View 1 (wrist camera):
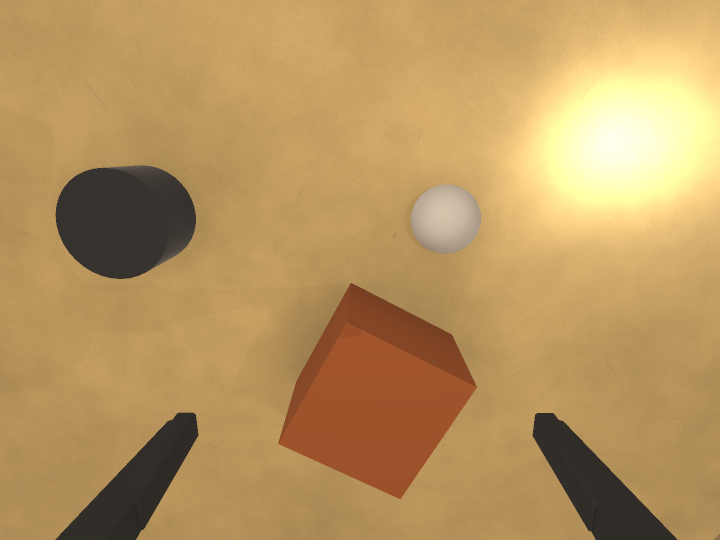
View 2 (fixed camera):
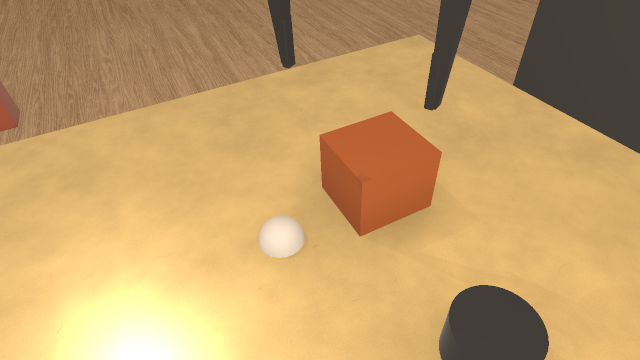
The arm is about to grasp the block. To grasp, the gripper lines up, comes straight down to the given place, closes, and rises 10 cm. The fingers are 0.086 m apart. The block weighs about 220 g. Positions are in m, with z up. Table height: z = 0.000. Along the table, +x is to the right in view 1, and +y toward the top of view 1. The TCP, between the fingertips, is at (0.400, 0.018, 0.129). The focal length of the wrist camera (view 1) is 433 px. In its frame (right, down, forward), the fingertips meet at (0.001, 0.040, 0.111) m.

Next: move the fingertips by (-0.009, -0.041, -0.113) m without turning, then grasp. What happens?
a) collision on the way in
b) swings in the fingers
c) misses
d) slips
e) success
a
